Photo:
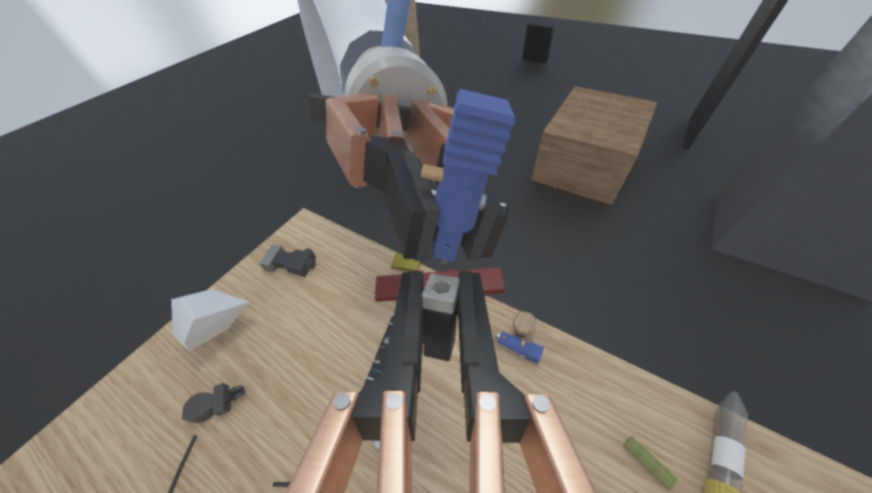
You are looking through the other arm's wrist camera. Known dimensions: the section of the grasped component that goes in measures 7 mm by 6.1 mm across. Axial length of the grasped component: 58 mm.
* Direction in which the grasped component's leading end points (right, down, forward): [-0.20, 0.76, 0.62]
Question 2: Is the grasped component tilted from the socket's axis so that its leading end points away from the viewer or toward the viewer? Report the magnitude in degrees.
3° away
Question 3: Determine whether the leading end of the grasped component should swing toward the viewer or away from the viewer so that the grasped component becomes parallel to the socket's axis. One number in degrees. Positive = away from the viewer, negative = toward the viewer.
-3
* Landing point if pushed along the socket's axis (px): [440, 280]
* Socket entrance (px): [441, 286]
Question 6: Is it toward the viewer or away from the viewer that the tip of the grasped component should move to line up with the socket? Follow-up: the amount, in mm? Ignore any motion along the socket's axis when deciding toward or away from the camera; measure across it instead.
4 mm toward
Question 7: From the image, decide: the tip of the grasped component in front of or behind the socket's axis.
Behind
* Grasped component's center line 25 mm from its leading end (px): [456, 203]
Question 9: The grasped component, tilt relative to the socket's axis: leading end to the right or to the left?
Left
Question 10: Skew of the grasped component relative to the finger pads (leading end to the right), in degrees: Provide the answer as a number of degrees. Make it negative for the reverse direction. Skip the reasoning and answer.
0
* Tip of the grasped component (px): [440, 258]
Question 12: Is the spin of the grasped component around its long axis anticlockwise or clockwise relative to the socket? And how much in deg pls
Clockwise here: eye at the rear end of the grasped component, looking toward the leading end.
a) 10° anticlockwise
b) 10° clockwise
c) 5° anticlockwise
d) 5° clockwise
a
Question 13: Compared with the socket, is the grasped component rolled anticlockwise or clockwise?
Anticlockwise
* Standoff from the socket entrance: 11 mm
